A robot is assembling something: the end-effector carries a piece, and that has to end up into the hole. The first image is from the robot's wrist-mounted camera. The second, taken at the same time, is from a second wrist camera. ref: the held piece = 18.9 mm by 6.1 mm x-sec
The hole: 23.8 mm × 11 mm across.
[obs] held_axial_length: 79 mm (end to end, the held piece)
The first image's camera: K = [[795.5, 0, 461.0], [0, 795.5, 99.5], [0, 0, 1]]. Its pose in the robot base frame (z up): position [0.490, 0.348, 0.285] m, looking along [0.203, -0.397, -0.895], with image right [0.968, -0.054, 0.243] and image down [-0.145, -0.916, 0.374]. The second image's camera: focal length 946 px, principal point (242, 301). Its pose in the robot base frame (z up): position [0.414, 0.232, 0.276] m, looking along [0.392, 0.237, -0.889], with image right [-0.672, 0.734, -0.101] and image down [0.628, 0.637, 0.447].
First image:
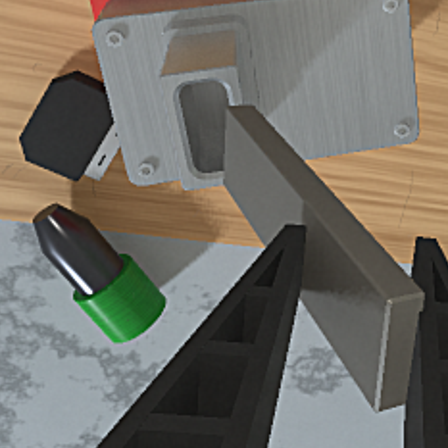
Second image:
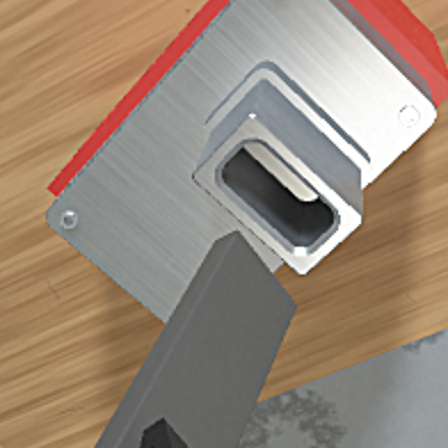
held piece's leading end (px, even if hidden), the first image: (238, 144)
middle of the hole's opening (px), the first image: (209, 130)
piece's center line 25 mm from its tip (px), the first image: (275, 192)
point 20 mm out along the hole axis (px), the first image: (206, 167)
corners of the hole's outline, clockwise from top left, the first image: (176, 87), (224, 81), (241, 170), (195, 177)
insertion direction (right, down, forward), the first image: [-0.24, -0.37, 0.90]
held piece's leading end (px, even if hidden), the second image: (256, 272)
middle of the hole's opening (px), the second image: (277, 198)
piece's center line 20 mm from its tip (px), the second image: (222, 342)
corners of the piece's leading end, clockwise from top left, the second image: (217, 241), (238, 230), (295, 304), (274, 313)
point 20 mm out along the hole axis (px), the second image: (270, 238)
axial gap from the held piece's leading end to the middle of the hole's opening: 18.2 mm
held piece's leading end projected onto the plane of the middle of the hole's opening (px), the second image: (264, 234)
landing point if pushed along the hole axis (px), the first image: (238, 112)
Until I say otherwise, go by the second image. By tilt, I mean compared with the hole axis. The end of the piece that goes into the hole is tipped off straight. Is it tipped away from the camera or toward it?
toward
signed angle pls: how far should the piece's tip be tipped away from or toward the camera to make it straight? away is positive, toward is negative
+14°
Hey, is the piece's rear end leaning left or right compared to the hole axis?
left
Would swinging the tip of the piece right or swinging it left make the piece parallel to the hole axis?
left
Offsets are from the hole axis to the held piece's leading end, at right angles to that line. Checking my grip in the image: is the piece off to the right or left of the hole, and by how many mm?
Left, 1.1 mm
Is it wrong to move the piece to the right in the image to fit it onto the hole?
No
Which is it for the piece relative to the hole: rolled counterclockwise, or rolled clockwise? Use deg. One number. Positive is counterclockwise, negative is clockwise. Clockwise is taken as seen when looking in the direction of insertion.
-12
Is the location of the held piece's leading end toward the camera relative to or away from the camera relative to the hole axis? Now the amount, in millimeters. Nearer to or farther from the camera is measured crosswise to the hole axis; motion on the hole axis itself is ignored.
away, 8.0 mm
